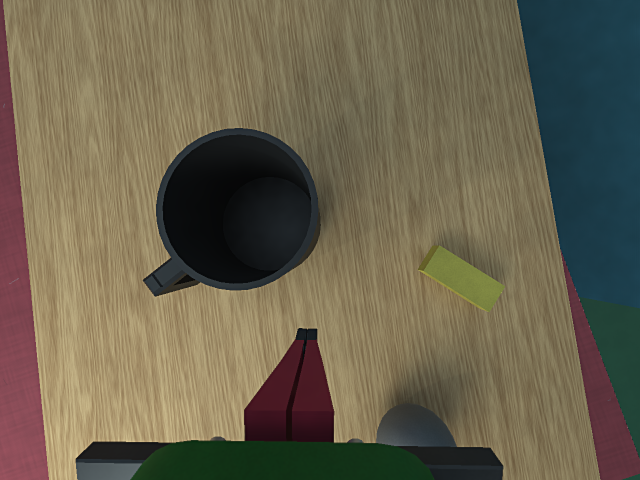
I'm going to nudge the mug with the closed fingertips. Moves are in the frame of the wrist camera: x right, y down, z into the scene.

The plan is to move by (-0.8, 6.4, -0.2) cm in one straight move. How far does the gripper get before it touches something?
All the way

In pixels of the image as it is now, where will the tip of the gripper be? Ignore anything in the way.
(293, 463)

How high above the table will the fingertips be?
6.7 cm

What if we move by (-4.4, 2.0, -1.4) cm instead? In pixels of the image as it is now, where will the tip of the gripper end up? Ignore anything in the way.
(218, 395)

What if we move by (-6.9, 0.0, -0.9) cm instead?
(174, 352)

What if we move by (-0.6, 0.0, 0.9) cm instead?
(298, 339)

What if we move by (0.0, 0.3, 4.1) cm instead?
(310, 325)

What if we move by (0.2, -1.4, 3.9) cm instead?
(312, 302)

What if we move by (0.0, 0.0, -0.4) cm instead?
(307, 348)

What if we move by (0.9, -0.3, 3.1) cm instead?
(323, 321)

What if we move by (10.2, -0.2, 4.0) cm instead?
(453, 319)
